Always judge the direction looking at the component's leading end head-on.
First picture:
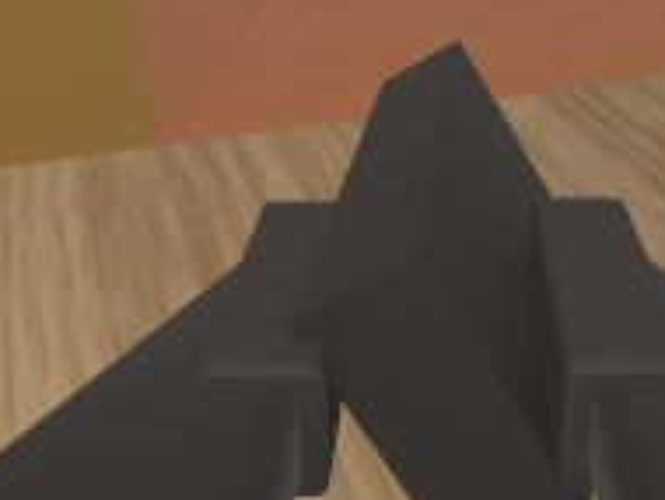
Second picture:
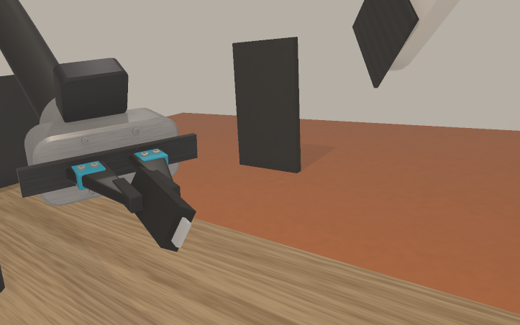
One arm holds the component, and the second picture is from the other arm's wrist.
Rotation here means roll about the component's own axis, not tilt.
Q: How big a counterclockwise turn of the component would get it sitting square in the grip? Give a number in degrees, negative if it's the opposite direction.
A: +30
